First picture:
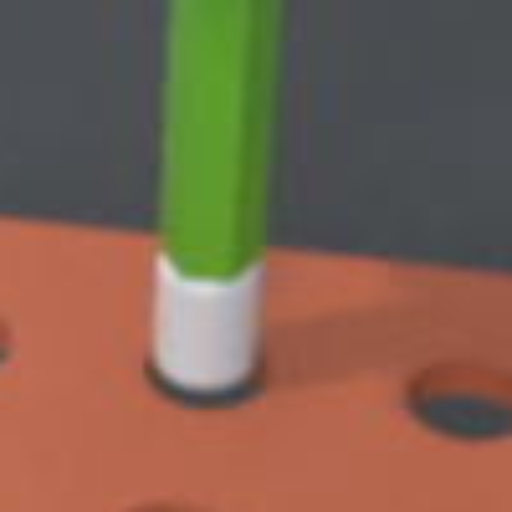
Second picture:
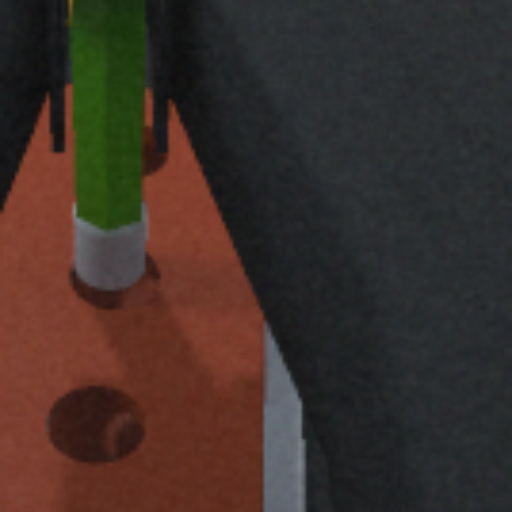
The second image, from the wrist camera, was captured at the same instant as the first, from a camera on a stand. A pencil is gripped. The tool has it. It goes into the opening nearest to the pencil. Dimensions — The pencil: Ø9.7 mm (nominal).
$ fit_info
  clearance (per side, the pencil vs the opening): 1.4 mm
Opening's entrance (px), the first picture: (206, 369)
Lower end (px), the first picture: (203, 362)
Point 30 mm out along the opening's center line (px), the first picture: (222, 120)
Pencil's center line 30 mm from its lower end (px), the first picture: (218, 114)
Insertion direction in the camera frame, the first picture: [-0.03, 0.80, 0.60]
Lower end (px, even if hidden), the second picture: (110, 268)
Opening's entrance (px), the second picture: (114, 275)
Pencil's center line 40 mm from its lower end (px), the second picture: (109, 62)
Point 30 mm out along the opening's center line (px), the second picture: (116, 129)
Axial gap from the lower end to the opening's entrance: 1.3 mm
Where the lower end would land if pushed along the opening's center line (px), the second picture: (110, 273)
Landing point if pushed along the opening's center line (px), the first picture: (202, 373)
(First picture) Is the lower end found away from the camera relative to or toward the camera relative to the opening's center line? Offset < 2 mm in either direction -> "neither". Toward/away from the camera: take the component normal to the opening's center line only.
neither
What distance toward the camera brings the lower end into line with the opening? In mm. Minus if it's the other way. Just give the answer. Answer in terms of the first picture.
-0.6
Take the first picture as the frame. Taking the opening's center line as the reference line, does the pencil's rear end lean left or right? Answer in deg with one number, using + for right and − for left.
0
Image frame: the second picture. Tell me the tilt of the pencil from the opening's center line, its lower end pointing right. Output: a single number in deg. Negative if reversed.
1
